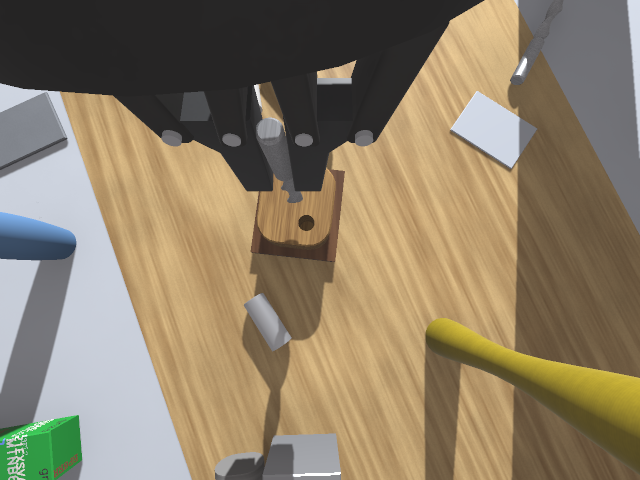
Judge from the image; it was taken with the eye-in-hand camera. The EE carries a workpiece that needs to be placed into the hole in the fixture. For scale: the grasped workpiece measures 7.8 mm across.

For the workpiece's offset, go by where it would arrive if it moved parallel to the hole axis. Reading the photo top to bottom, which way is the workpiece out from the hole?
Toward the top
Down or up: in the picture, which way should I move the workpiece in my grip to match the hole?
down
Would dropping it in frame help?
Yes
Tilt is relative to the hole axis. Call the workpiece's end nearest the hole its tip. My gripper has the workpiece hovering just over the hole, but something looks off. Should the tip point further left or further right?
Further left.
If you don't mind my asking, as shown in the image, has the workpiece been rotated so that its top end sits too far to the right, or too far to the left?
Its top end sits 2° too far to the left.
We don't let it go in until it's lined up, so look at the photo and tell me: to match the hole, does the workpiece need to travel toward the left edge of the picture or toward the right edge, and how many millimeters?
Toward the right edge, 5.3 mm
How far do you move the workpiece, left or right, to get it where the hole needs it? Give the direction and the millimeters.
5.3 mm right
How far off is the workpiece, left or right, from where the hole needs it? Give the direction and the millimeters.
5.3 mm left
